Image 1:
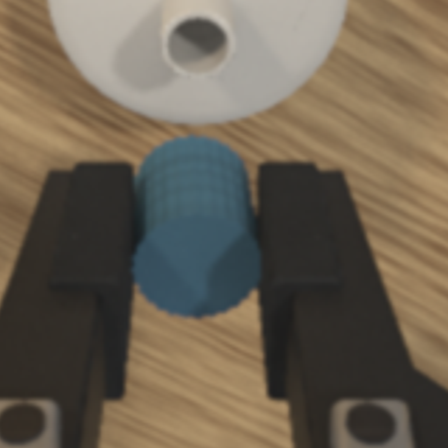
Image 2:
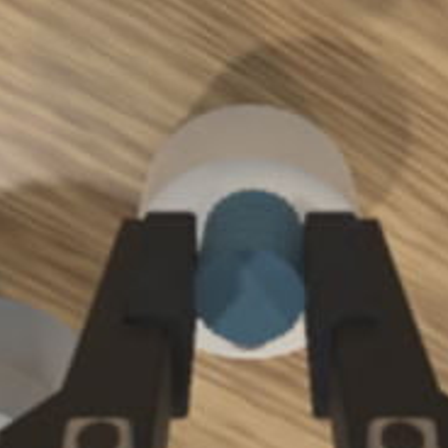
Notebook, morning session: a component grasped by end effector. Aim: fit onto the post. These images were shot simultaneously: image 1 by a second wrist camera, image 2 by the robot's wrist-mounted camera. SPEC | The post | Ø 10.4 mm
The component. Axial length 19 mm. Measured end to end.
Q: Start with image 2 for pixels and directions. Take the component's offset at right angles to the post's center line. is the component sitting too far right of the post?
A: yes
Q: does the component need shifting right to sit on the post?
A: no
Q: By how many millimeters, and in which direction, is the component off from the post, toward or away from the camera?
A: 21.3 mm toward the camera
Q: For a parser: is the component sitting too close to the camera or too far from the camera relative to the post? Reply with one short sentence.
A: It is too close to the camera.
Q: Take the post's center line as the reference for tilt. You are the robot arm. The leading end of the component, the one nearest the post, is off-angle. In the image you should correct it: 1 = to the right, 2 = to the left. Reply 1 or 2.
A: 2
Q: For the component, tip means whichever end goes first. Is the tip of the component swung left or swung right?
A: It's swung right.
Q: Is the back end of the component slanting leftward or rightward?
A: It slants leftward.
